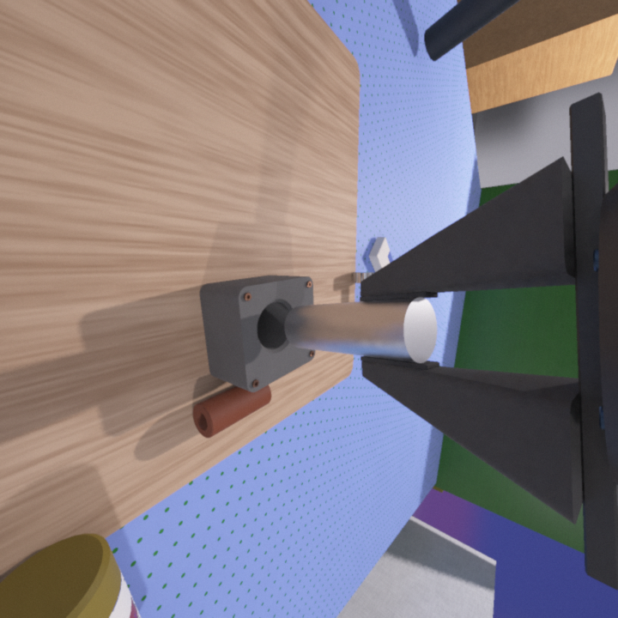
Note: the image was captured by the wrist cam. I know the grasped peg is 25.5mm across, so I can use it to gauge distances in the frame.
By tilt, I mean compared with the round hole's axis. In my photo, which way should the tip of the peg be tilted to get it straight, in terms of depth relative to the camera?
Toward the camera
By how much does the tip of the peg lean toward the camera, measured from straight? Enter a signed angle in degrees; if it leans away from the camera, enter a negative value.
-15°
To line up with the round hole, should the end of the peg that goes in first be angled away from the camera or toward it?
toward
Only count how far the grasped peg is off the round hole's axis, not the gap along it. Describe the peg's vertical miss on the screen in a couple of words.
Too far up
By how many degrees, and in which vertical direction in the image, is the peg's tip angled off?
5° down
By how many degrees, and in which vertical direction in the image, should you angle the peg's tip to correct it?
5° up
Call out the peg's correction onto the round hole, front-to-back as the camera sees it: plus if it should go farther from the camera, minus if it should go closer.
-4.7 mm
